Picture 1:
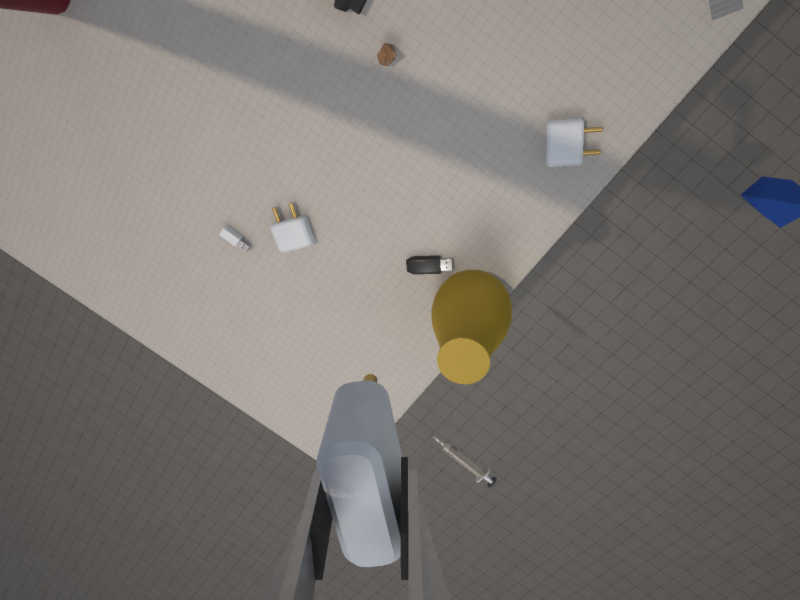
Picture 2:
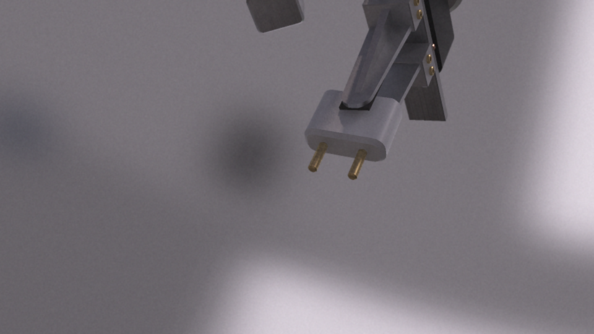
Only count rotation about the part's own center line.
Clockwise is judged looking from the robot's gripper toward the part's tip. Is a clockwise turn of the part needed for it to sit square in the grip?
Yes
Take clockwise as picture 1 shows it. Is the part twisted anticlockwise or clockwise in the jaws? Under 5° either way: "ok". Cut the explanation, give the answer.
Anticlockwise
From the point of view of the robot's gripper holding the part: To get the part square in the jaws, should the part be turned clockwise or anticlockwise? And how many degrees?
Clockwise, 9.7°
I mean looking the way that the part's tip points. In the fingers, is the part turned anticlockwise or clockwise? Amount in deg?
Anticlockwise, 9.7°
